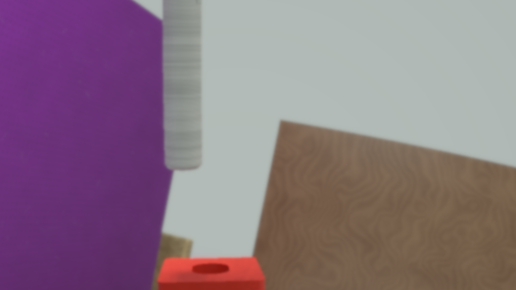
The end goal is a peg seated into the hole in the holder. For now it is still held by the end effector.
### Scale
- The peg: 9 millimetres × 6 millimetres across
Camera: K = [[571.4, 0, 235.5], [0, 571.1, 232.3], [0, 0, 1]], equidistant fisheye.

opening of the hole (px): (210, 268)
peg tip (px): (183, 165)
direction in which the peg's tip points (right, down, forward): [0.00, 0.95, 0.32]
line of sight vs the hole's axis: 78°
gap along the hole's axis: 17.3 mm
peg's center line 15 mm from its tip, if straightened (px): (182, 74)
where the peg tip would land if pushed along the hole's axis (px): (186, 269)

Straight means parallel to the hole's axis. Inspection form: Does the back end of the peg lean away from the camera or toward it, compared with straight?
The back end leans 11° toward the camera.

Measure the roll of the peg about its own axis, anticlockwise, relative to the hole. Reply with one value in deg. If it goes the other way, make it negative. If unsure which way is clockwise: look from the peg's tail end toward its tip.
2

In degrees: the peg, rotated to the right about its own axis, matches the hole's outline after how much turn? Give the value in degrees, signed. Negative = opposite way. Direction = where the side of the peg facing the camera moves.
-2

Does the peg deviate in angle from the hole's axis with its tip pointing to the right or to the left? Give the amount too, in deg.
0°

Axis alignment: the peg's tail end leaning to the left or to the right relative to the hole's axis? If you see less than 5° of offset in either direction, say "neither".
neither

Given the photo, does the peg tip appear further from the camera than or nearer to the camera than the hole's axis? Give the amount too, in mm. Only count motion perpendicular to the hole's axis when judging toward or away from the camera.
nearer, 0.4 mm

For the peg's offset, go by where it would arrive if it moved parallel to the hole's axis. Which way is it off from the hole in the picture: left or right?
Left

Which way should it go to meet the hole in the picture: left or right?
Right

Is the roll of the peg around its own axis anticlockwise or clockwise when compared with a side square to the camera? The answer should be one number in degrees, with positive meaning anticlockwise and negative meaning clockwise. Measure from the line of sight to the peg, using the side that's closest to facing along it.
0
